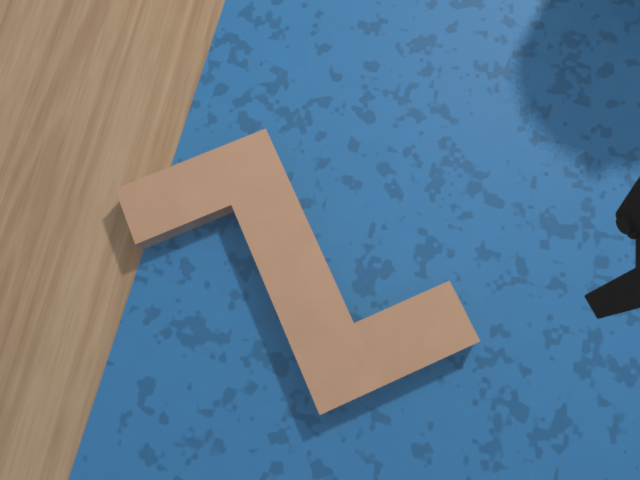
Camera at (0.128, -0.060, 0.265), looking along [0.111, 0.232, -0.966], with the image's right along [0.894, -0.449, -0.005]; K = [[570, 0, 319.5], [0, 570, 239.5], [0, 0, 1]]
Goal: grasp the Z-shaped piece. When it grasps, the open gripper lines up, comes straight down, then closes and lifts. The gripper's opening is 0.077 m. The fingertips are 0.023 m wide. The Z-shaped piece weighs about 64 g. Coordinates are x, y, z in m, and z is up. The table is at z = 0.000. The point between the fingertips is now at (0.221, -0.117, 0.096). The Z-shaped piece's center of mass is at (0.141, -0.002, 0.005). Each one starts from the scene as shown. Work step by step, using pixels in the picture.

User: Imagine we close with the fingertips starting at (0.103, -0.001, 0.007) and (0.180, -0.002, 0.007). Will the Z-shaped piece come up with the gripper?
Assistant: Open fingertips: (214, 298) and (364, 228)
Their height above the table: 0.007 m
Way in: clear.
The fingers overlap it by 0.003 m from their tips.
Width at the pads: 0.030 m
Once gripped, the pads press on it head-on.
Weight: about 64 g
Center of mass: (291, 264), 0.001 m horizontally from the middle of where it's gripped
The pads can hold that.
Answer: Yes.

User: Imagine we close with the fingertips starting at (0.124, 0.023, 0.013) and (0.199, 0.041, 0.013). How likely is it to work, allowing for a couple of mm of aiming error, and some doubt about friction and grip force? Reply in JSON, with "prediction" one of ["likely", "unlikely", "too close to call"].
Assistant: Open fingertips: (234, 229) and (359, 130)
Their height above the table: 0.013 m
Way in: clear.
Between the pads: nothing. They close 0.002 m short of it.
Answer: {"prediction": "unlikely"}

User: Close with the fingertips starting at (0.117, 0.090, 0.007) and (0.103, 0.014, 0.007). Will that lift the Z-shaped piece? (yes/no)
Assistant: Open fingertips: (167, 123) and (203, 269)
Their height above the table: 0.007 m
Way in: clear.
The fingers overlap it by 0.004 m from their tips.
Width at the pads: 0.032 m
Once gripped, the pads press on it head-on.
Weight: about 64 g
Center of mass: (291, 264), 0.061 m horizontally from the middle of where it's gripped
The pads can hold that.
Answer: yes

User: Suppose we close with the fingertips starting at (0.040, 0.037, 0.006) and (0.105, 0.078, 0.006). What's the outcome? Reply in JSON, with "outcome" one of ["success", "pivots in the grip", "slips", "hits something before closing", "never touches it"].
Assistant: Open fingertips: (58, 287) and (155, 154)
Their height above the table: 0.006 m
Way in: clear.
The fingers overlap it by 0.005 m from their tips.
They meet a corner or a slope.
That's too steep for friction to hold.
Answer: {"outcome": "slips"}

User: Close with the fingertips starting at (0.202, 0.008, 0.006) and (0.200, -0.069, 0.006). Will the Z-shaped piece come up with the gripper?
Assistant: Open fingertips: (396, 189) and (473, 336)
Their height above the table: 0.006 m
Way in: a finger hits the Z-shaped piece at (453, 346).
Answer: No.
